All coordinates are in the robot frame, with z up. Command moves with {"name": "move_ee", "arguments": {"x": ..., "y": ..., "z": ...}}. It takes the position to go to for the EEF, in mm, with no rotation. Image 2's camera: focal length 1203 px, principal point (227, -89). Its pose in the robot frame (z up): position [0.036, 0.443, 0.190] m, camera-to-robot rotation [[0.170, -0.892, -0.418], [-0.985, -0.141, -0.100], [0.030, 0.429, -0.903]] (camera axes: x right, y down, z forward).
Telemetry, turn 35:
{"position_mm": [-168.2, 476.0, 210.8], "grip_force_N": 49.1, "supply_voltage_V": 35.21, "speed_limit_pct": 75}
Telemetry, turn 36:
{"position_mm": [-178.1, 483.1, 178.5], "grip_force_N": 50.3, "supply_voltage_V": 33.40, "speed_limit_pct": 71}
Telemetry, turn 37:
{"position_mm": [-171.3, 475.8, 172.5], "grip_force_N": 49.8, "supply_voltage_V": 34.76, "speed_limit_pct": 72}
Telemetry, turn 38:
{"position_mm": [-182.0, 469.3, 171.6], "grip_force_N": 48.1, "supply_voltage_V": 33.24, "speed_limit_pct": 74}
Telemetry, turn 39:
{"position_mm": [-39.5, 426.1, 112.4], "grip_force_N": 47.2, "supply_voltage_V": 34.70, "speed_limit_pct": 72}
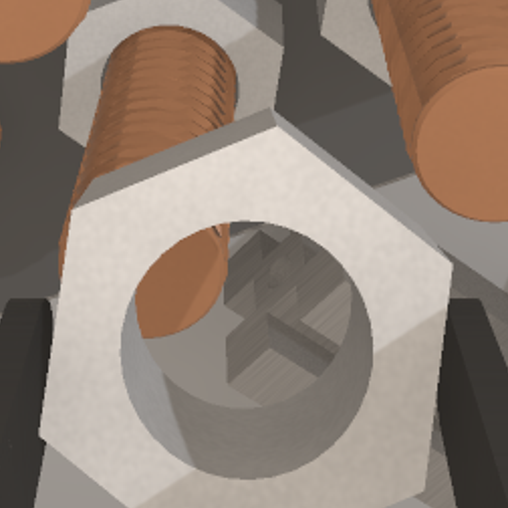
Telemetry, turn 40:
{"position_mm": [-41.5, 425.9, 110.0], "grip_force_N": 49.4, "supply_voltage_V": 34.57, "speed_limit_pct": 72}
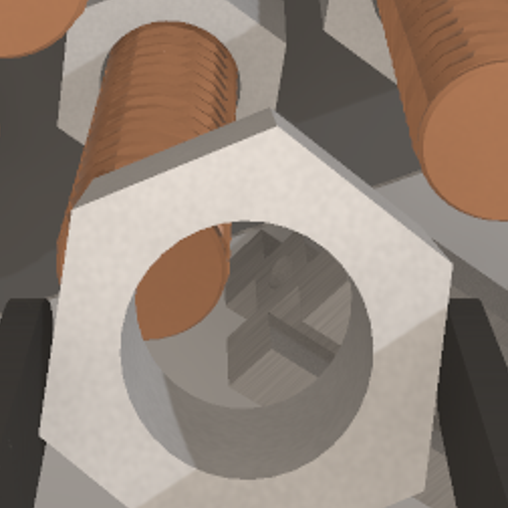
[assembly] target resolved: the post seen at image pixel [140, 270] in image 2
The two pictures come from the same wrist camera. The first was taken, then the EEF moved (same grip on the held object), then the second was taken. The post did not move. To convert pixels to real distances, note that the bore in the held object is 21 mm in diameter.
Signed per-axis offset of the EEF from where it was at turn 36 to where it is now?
[136.6, -57.2, -68.5]

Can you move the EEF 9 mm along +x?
{"name": "move_ee", "arguments": {"x": -32.5, "y": 425.9, "z": 110.0}}

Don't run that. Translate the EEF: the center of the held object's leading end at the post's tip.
{"name": "move_ee", "arguments": {"x": -53.3, "y": 434.8, "z": 94.8}}
